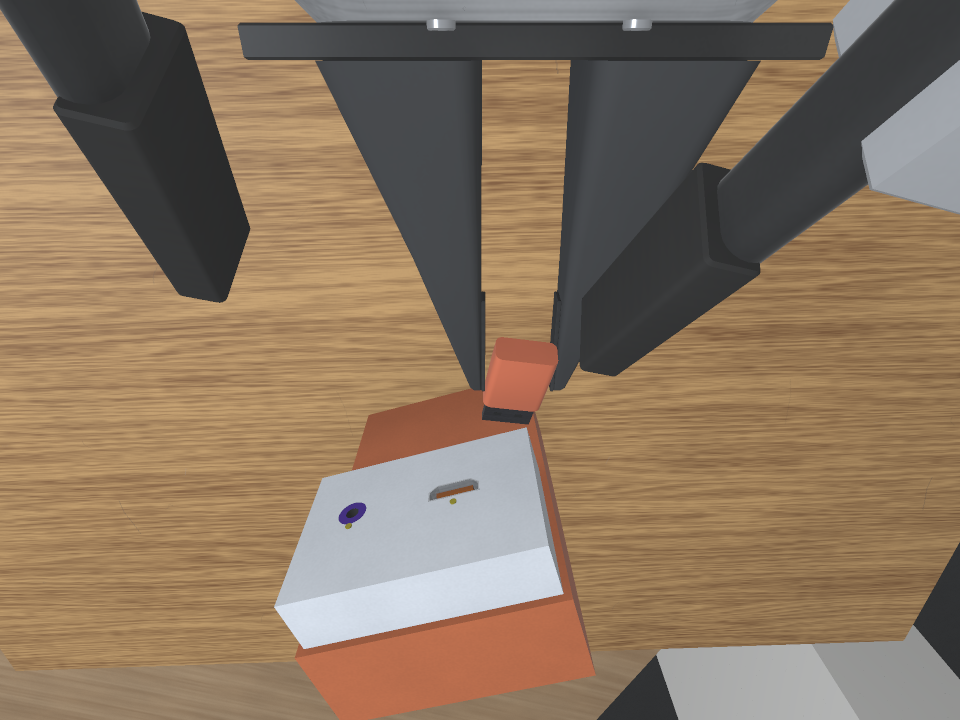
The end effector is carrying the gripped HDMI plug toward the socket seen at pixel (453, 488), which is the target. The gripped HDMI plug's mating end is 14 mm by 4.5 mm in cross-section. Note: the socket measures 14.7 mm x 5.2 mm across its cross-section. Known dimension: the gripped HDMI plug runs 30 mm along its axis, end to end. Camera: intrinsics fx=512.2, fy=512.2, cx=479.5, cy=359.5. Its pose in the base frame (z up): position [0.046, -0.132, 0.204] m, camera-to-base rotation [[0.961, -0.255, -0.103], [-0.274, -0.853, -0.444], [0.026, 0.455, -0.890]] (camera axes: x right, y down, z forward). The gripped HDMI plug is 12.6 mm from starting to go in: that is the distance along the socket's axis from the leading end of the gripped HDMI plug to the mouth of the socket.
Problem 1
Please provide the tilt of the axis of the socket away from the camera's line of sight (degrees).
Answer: 51
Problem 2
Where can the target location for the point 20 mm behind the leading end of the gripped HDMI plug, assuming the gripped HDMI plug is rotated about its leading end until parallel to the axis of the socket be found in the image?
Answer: (487, 359)
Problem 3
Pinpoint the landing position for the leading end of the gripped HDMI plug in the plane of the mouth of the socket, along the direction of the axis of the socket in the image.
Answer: (515, 449)
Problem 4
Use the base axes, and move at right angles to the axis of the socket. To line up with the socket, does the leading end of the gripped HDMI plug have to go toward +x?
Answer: No
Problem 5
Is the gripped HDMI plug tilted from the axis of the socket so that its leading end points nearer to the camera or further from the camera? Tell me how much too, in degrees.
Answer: 28° further
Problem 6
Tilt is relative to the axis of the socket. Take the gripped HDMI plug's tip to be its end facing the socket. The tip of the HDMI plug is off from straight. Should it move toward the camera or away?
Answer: toward
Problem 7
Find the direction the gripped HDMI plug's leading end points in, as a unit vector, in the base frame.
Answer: [-0.38, -0.84, -0.39]
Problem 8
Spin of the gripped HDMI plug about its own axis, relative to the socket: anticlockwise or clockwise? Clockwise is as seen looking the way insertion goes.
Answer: Clockwise
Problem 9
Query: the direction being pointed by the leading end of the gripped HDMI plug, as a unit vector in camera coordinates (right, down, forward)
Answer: [-0.15, 0.63, 0.76]
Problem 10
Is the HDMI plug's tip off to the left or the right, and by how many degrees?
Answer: The left, 18°
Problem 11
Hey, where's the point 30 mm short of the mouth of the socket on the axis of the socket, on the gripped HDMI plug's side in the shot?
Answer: (420, 405)
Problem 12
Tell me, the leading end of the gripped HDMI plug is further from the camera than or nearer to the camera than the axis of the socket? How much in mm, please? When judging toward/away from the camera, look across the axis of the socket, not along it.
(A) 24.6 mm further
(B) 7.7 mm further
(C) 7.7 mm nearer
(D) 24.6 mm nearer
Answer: B
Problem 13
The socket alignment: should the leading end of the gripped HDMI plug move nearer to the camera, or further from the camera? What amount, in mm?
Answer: 7.7 mm nearer
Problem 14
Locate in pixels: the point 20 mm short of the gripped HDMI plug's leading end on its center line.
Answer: (518, 375)
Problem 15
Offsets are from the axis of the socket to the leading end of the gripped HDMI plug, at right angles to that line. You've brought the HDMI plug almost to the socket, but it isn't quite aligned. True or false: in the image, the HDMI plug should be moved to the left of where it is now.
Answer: True
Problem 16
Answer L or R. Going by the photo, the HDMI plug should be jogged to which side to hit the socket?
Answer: L
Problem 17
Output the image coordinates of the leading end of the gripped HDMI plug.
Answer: (505, 416)
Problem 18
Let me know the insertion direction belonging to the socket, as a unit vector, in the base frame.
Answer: [0.00, -1.00, 0.00]
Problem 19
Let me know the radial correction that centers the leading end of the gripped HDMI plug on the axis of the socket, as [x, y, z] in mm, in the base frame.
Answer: [-19.7, 0.0, 11.5]
